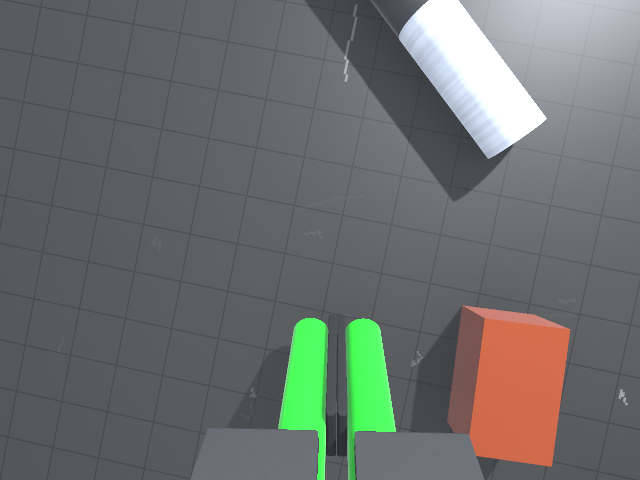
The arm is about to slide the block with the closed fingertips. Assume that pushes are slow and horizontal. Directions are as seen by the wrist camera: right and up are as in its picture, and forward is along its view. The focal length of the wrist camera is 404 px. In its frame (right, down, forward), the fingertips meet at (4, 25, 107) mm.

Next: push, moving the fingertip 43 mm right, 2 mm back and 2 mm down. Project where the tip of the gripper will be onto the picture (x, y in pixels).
(501, 341)

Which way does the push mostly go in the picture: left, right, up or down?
right

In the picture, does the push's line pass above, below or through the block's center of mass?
Above it

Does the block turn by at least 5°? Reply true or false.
true

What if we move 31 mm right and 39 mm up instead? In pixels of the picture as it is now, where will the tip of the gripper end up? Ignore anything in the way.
(454, 185)

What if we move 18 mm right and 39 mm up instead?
(406, 184)
